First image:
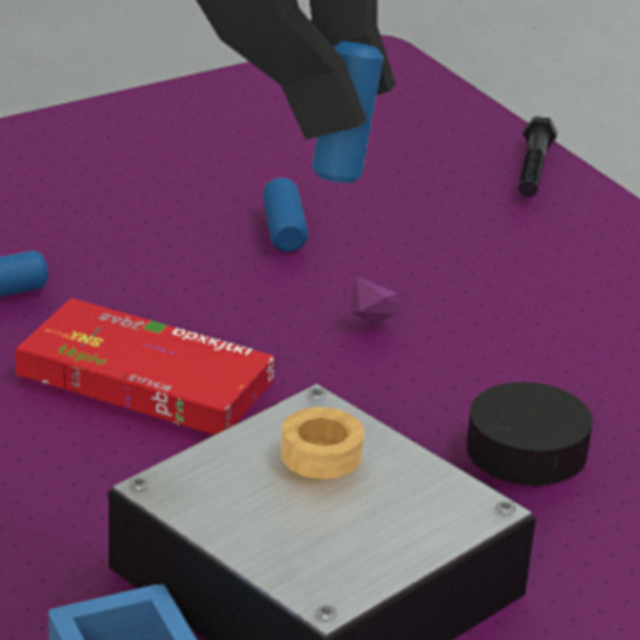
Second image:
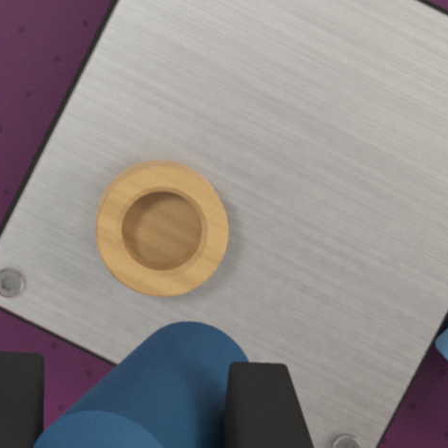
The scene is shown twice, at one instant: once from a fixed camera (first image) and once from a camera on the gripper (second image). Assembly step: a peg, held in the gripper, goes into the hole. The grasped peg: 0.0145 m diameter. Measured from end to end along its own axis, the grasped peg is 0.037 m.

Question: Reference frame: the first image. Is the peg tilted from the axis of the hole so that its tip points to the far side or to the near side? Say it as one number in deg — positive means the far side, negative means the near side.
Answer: -17
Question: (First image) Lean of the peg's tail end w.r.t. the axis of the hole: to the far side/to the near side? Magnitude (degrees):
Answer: Far side, 17°
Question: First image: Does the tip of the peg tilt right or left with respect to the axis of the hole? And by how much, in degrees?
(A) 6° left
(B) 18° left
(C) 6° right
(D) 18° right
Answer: A
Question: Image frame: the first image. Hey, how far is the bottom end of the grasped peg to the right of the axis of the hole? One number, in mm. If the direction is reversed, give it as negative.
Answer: -1
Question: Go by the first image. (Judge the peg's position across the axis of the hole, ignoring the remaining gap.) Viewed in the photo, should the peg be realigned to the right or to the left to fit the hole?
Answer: Right
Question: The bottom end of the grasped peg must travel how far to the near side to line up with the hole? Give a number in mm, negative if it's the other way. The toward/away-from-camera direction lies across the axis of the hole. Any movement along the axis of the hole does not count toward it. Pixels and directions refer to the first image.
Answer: 0
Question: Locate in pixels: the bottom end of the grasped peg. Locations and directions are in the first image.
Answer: (335, 178)
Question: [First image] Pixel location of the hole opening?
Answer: (322, 429)
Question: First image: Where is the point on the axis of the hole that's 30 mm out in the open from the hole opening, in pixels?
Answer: (328, 345)
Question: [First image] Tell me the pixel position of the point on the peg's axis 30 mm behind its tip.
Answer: (353, 71)
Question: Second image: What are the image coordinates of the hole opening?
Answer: (161, 232)
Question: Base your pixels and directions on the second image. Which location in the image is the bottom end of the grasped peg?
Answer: (196, 378)
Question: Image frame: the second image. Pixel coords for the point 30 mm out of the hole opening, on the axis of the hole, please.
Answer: (170, 266)
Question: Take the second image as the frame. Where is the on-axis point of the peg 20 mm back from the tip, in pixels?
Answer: (149, 435)
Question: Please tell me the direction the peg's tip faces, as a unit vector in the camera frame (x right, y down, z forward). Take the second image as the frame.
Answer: [0.33, -0.04, 0.94]
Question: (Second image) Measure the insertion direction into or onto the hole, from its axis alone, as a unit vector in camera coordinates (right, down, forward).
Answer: [0.02, -0.06, 1.00]
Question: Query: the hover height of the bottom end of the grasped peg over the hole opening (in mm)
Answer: 85 mm
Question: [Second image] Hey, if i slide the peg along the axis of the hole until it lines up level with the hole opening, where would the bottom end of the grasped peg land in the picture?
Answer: (162, 236)
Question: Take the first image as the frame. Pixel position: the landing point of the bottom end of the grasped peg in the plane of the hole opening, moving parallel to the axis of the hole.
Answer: (320, 428)
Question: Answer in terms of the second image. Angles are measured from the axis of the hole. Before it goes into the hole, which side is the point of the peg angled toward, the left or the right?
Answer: It's angled toward the right.
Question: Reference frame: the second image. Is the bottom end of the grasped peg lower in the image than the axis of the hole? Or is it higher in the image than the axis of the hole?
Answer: Lower
